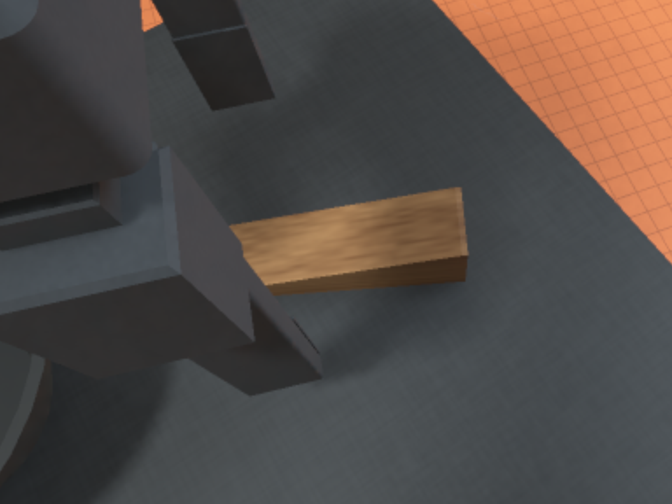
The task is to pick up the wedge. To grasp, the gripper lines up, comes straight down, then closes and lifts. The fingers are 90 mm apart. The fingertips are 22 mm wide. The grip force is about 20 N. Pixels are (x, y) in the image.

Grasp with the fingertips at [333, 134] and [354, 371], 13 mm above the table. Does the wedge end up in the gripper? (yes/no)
yes
